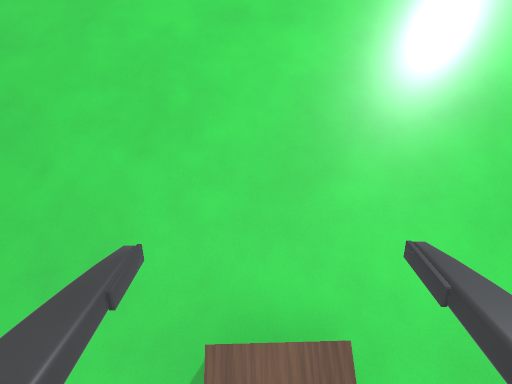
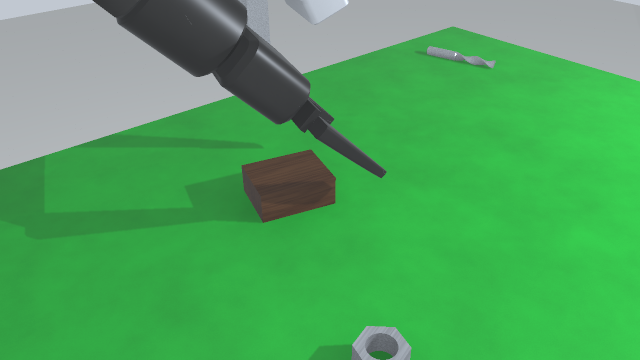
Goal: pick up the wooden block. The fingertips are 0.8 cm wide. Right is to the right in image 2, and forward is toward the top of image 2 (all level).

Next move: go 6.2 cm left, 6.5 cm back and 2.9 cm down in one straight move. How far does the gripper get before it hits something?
About 6.7 cm
